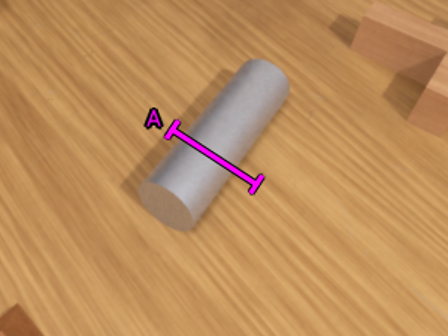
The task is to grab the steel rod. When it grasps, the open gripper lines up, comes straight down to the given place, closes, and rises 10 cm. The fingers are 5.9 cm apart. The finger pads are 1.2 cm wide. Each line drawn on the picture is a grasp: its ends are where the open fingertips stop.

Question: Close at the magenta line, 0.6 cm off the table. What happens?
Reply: It's held firmly, and lifts cleanly.
